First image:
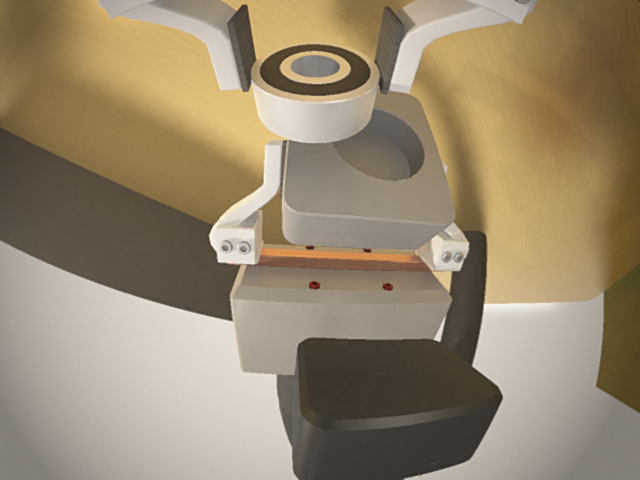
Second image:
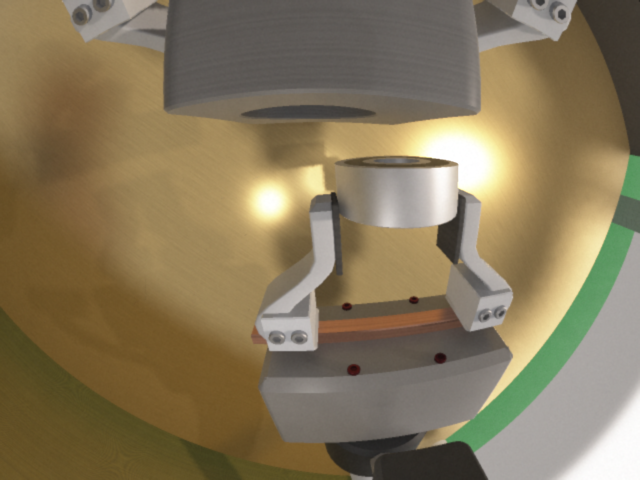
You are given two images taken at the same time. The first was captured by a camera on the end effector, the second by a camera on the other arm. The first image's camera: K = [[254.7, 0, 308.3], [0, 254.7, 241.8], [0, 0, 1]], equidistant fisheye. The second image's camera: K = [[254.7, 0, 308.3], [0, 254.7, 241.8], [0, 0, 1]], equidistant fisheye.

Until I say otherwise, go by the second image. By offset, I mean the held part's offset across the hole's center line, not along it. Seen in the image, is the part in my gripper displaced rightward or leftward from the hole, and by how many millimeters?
Rightward, 27.0 mm
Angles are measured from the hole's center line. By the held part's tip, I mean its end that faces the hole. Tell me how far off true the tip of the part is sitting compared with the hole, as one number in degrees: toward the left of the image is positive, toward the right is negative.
5°
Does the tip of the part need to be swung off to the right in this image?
Yes.
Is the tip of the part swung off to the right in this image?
No.
